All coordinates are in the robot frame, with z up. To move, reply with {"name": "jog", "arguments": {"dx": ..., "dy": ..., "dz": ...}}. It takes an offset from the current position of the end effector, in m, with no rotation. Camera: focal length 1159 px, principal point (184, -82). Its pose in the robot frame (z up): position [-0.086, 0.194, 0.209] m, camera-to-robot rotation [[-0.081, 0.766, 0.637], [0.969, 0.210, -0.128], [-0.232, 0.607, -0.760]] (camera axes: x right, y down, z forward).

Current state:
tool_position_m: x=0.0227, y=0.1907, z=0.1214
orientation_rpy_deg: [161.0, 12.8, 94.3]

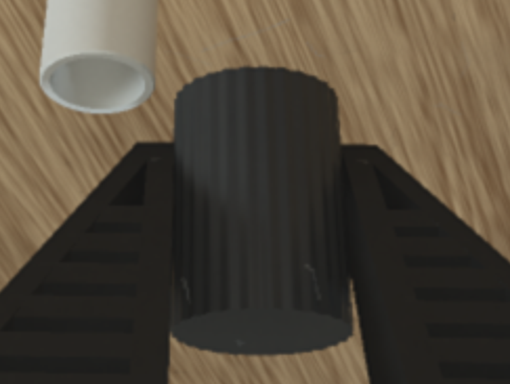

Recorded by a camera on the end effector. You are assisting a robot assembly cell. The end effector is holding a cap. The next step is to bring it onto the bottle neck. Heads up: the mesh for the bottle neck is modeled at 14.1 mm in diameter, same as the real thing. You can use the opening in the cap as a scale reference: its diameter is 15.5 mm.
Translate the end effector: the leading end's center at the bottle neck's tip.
{"name": "jog", "arguments": {"dx": 0.0012, "dy": -0.0191, "dz": 0.0019}}
